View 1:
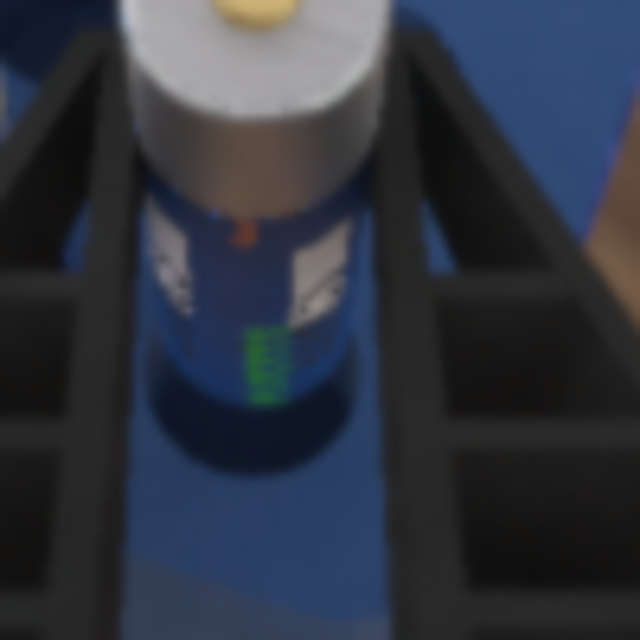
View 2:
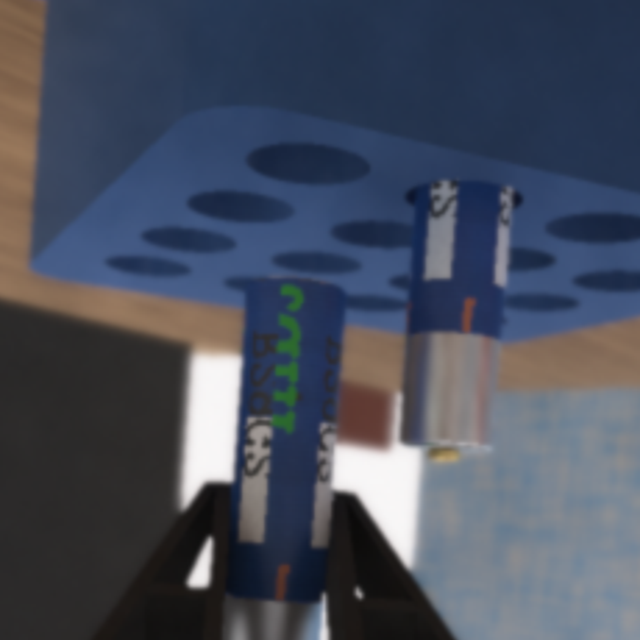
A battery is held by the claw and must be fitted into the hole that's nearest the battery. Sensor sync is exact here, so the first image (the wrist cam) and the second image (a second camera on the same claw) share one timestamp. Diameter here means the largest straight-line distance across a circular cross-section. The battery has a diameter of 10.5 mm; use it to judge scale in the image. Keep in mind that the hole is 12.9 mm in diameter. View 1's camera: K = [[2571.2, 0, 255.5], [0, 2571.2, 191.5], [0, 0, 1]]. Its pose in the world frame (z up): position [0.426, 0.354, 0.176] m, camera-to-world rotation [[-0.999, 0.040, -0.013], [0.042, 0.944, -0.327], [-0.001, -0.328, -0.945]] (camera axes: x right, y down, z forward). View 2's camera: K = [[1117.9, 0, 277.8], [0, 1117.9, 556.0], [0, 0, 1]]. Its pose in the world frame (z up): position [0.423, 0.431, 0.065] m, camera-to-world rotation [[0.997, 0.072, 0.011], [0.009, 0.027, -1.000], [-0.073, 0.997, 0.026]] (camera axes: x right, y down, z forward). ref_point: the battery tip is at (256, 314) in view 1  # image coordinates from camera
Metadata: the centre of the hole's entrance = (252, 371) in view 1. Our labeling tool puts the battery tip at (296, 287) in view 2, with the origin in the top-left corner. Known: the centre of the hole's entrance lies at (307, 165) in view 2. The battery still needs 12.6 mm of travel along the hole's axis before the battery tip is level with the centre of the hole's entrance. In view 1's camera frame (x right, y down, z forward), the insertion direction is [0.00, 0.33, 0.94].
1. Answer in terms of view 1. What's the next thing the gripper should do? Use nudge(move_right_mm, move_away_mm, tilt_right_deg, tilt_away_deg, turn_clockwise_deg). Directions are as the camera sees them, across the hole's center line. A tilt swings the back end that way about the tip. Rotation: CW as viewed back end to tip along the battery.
nudge(-0.2, 0.2, 0, 0, 0)
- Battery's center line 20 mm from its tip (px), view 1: (256, 195)
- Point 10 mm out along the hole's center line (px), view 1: (251, 324)
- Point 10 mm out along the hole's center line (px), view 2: (300, 262)
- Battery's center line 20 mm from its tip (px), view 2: (282, 481)
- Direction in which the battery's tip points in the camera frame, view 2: [0.07, -1.00, -0.03]
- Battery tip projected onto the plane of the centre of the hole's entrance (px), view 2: (305, 164)
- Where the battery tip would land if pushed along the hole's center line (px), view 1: (256, 374)

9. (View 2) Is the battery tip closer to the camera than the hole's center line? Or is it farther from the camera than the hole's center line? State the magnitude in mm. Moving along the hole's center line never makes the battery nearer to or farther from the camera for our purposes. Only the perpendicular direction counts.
0.2 mm closer
